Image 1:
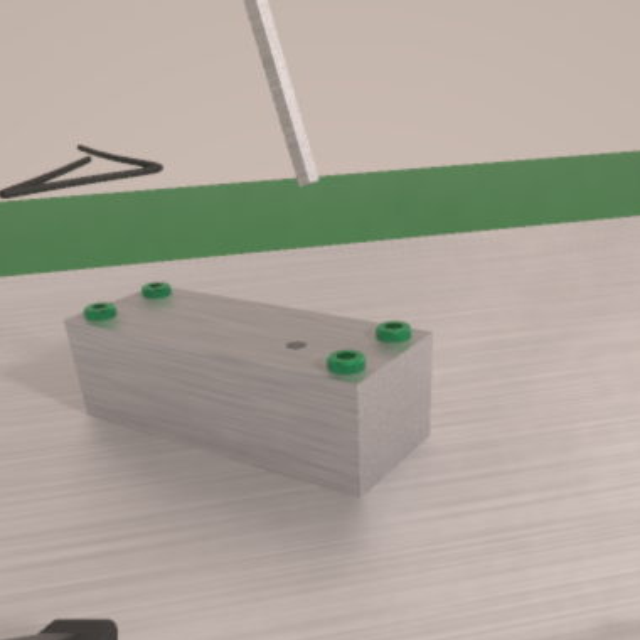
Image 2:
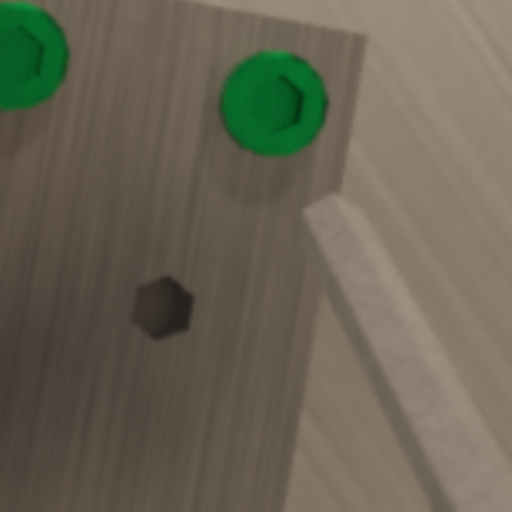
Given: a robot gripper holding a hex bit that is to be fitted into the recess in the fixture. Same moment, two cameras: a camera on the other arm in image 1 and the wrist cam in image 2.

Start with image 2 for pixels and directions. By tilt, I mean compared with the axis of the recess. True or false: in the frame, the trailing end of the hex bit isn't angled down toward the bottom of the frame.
False
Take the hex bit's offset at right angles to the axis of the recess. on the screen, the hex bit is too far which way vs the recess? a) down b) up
b
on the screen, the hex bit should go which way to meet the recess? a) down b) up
a
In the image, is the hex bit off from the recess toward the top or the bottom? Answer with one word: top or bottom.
top
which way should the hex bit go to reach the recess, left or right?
left
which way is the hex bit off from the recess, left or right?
right
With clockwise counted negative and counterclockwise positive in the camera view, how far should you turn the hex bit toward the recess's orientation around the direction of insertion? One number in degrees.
-11.1°
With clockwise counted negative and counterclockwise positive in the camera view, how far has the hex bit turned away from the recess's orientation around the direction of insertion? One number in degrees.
+11.1°
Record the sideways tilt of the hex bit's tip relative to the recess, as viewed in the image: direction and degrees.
Right, 2.4°
